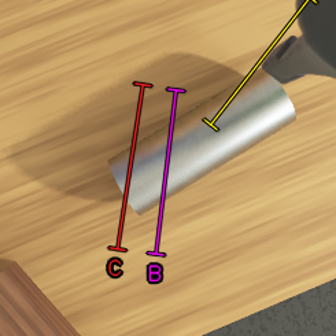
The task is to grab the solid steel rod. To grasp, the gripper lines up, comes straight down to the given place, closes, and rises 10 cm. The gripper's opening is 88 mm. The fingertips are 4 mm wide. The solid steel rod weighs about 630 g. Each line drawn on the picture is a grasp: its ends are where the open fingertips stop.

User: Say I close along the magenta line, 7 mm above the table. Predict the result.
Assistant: It swings in the fingers, since they grip too far from its center of mass.
